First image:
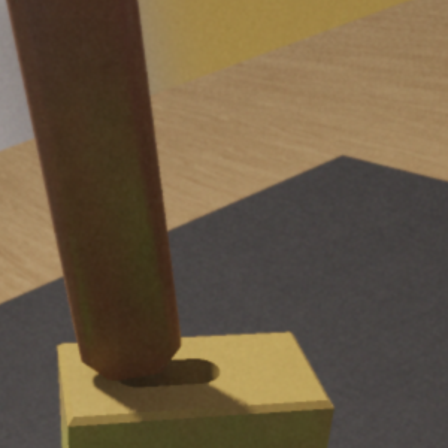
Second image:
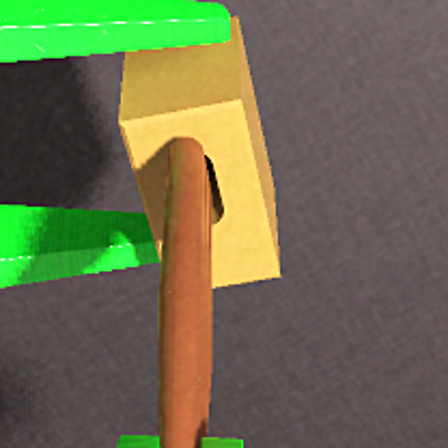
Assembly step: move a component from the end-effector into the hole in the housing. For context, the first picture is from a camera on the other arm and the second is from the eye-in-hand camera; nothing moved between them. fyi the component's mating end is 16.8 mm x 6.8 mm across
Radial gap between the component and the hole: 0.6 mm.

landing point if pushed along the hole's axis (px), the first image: [134, 375]
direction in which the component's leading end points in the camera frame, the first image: [0.09, 0.81, 0.58]
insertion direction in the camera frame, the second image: [-0.03, -0.68, 0.73]
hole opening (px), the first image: [167, 372]
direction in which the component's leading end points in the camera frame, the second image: [-0.02, -0.56, 0.83]
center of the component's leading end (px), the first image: [134, 371]
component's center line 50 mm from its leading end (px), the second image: [187, 291]
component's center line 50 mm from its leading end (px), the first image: [81, 54]

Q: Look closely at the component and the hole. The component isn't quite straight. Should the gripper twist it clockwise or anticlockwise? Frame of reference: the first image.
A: anticlockwise

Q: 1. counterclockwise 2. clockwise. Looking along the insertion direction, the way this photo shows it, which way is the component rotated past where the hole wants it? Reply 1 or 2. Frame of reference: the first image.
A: 2
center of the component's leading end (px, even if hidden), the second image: [191, 168]
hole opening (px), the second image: [199, 189]
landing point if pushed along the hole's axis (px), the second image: [191, 166]
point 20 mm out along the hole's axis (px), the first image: [172, 263]

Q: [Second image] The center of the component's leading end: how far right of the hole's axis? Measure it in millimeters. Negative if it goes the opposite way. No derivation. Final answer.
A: -2

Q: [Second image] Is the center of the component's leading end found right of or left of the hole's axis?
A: left

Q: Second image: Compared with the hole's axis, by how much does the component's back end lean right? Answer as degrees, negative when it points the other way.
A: 0
